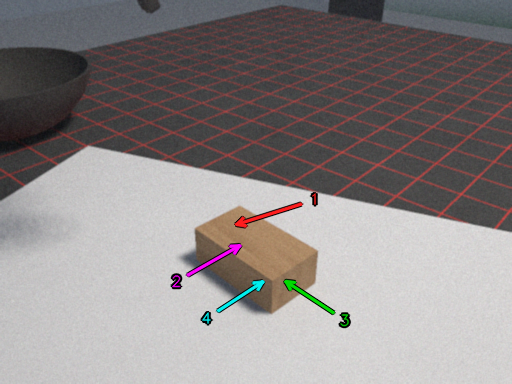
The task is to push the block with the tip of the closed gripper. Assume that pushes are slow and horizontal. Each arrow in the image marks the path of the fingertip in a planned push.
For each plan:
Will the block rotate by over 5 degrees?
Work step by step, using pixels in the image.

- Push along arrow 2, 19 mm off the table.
Center of mass: (254, 255)
Path: (188, 274) to (239, 245)
Looking along the push, its line passes 8 mm left of the center of mass.
Pushing on the left turns it clockwise.
Answer: Yes
